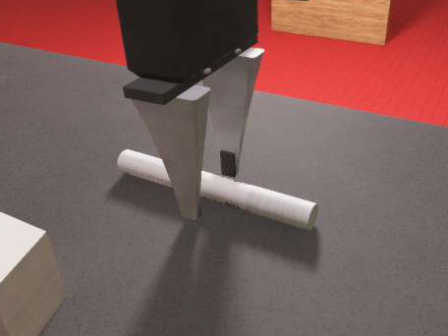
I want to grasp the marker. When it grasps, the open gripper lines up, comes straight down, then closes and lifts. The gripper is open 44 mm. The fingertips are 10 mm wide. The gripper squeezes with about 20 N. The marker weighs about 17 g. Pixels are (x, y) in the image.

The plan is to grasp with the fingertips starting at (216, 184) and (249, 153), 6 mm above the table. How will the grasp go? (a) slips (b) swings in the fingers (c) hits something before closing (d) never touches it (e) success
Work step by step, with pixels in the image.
Way in: a finger hits the marker at (207, 174).
Answer: c
